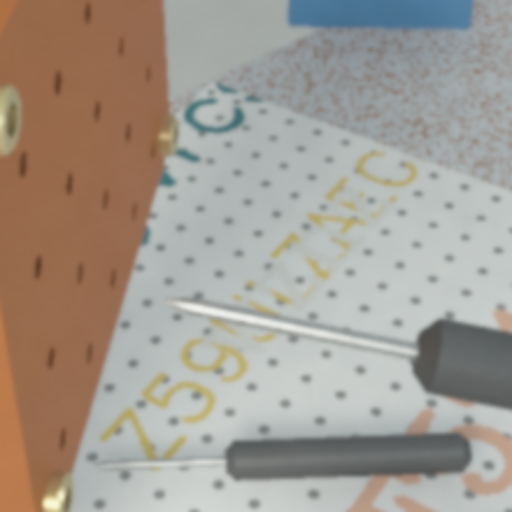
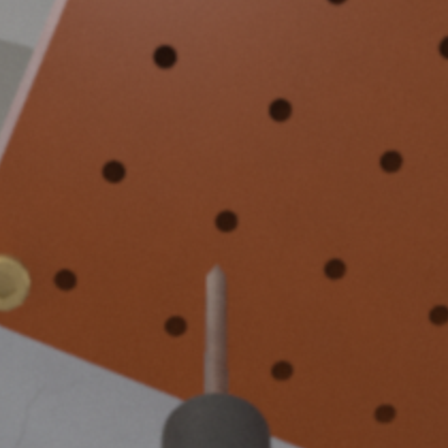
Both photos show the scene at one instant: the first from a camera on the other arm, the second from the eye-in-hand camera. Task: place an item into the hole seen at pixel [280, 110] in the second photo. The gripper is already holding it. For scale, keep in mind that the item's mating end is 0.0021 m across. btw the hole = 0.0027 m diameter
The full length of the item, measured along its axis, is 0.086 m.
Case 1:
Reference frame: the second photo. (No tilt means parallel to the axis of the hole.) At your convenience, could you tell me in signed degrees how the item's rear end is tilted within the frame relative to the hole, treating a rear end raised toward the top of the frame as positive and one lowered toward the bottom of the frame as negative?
-9°
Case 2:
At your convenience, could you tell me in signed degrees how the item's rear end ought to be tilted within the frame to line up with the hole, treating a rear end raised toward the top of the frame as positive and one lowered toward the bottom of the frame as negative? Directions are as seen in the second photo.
+9°
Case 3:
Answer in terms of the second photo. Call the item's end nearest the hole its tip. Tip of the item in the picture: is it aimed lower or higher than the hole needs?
higher
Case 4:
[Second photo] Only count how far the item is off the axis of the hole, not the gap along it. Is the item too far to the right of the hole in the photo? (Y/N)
N
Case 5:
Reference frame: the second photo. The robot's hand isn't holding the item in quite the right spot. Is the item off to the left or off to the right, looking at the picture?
It's off to the left.
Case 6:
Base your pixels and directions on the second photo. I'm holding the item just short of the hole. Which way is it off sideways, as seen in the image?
Left.
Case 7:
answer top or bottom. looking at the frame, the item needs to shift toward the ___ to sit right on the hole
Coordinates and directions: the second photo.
top
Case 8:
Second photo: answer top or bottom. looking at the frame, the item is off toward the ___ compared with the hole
bottom
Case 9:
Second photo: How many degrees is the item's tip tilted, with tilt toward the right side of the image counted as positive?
3°
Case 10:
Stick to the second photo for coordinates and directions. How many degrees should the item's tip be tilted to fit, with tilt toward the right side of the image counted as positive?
-3°
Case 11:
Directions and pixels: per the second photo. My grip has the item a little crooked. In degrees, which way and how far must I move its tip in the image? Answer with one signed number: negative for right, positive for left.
3°
